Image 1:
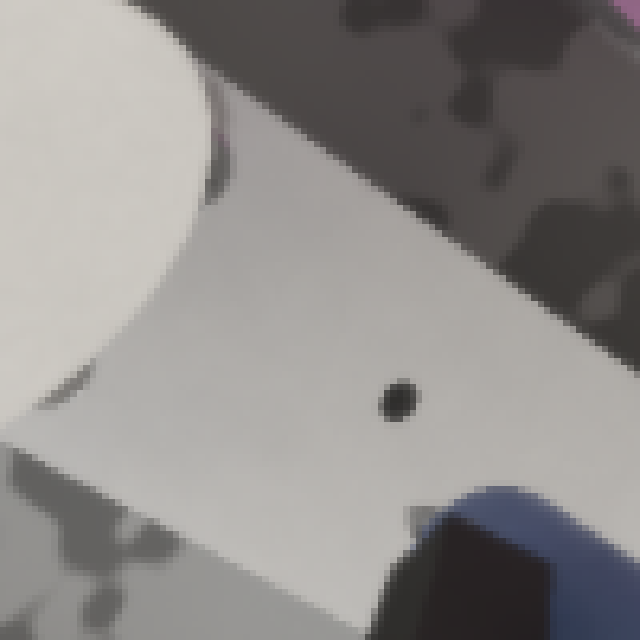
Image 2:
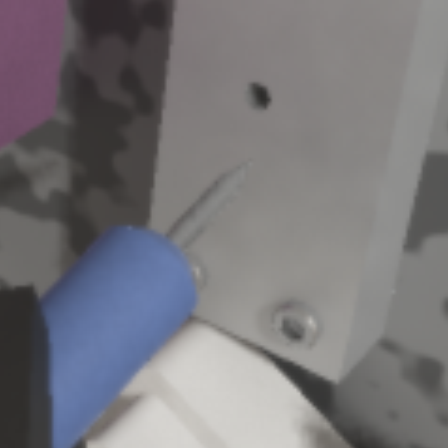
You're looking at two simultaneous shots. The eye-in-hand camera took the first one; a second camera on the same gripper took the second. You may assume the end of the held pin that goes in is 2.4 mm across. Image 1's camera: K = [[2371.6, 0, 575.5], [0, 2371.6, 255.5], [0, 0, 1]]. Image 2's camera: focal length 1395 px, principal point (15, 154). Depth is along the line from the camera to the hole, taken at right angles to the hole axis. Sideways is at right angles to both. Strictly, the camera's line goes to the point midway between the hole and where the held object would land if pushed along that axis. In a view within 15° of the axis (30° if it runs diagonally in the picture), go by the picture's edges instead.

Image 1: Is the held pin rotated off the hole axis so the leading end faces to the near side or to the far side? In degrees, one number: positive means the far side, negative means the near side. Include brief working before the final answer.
If it were straight, the held pin would be seen about 41° from end-on
It's seen about 23° from end-on
Its back end leans 41 - 23 = 18° to the near side, so its leading end points to the far side
Answer: +18
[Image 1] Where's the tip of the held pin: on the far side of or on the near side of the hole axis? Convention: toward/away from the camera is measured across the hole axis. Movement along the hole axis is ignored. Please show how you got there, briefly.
Image 1: leading end at (408, 509), hole at (399, 402)
Image 2: leading end at (250, 161), hole at (256, 96)
Let g be the gap along the axis, d the offset away from image 1's camera, and s the offset downward in image 1
s ≈ 4.8 mm
In image 1 it looks 4.8 mm out along the axis: 0.64 g + 0.77 d - 0.02 s = 4.8
In image 2 it looks 4.1 mm out along the axis: 0.6 g - 0.68 d - 0.41 s = 4.1
Solving: g = 8.9 mm, d = -1.1 mm
Answer: Near side
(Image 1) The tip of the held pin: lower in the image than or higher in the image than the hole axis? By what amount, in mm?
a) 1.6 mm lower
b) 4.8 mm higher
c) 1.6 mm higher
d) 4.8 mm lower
d
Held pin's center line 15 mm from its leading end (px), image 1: (488, 573)
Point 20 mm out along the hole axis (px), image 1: (563, 539)
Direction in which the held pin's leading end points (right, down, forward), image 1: [-0.37, -0.14, 0.92]
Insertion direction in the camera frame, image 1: [-0.55, -0.36, 0.76]
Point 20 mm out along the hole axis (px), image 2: (148, 176)
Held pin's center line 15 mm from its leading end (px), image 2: (156, 263)
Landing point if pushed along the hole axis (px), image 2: (295, 126)
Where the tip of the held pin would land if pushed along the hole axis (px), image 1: (341, 448)
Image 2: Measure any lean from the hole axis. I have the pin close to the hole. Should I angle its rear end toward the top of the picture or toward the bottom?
Top
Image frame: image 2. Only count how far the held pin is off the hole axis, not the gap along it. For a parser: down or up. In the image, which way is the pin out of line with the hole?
down
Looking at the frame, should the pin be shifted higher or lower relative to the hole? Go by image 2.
Higher
